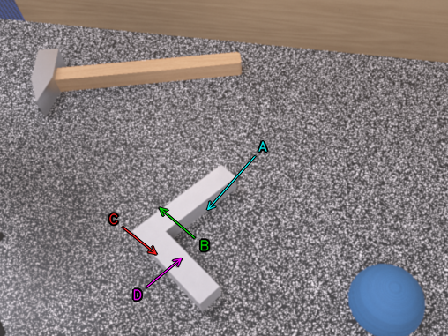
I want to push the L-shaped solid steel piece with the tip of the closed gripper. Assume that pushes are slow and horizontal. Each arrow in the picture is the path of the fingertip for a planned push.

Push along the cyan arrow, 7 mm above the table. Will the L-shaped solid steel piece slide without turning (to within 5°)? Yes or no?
Yes
